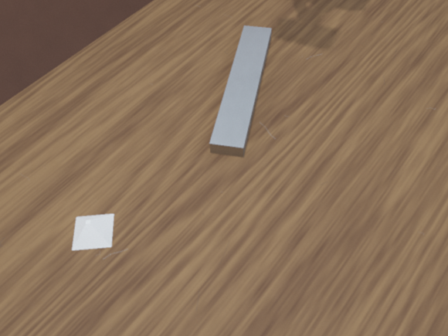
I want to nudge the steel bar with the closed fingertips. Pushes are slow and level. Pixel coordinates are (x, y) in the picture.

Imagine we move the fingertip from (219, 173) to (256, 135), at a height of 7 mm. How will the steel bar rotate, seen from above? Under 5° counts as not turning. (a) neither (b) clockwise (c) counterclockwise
c
